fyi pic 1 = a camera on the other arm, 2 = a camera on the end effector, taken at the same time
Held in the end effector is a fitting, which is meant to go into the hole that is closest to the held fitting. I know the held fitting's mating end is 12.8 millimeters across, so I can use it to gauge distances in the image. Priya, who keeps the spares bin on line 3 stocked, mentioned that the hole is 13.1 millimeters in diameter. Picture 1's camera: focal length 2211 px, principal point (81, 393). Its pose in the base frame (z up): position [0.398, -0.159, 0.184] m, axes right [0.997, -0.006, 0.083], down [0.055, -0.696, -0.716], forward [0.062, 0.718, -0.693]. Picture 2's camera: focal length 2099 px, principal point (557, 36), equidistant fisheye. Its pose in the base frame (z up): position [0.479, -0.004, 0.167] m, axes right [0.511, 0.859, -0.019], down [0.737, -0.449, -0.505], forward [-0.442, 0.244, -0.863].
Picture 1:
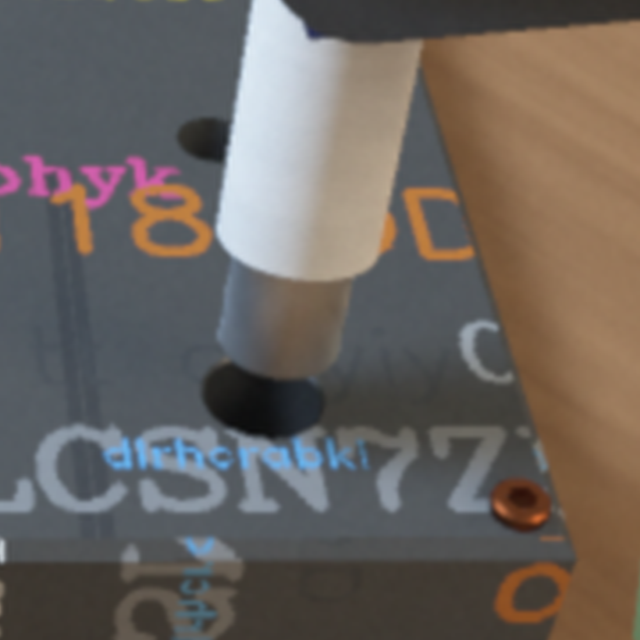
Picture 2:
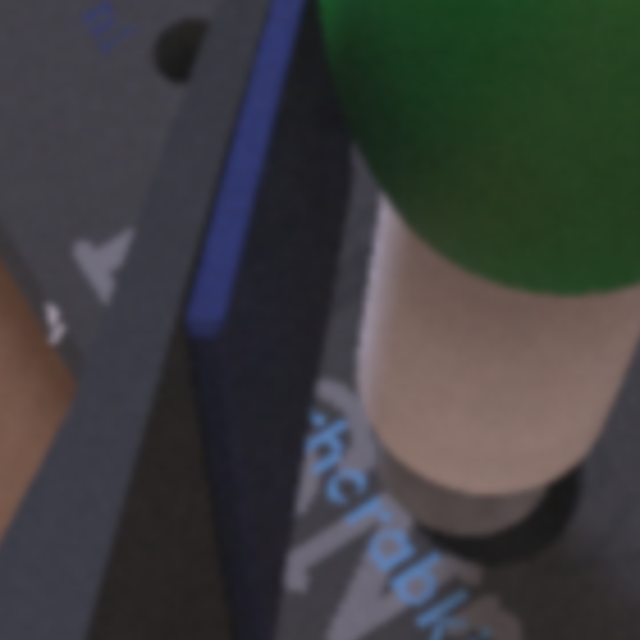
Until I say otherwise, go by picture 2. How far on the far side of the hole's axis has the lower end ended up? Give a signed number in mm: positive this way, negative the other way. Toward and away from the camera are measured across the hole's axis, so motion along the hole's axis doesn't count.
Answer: -0.9
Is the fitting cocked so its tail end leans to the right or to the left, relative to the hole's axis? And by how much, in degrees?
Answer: 10.0° right
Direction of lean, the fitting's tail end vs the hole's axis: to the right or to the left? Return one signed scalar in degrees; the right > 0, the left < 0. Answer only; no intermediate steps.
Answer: 10.0
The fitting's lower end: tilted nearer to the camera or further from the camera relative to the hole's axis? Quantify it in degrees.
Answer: 2.3° nearer
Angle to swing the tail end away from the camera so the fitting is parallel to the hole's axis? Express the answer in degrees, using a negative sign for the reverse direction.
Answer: -2.3
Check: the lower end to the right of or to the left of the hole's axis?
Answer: left
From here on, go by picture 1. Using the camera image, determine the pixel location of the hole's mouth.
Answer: (262, 395)
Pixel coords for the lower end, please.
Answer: (277, 347)
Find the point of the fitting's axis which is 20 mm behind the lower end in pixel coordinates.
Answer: (308, 182)
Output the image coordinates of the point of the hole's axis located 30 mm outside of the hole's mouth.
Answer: (304, 182)
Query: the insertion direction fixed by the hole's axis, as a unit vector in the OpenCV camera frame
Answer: [-0.08, 0.72, 0.69]
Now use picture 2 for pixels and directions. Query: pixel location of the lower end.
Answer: (463, 454)
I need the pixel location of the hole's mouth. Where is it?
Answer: (492, 478)
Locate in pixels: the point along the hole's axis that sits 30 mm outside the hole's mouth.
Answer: (470, 327)
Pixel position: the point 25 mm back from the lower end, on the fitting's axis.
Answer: (507, 296)
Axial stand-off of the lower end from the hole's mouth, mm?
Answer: 9.1 mm
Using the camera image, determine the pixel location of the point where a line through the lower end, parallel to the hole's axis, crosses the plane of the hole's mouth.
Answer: (470, 493)
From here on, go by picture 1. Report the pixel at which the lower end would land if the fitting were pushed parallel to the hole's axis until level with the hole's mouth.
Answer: (265, 408)
